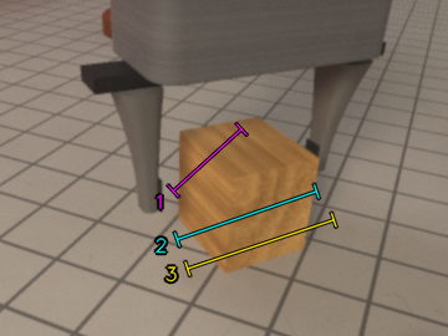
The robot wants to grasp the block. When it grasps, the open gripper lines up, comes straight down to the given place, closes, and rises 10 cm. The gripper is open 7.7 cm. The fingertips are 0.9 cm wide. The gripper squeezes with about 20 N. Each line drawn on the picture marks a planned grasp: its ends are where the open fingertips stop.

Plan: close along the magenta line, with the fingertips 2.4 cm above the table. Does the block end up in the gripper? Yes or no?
No
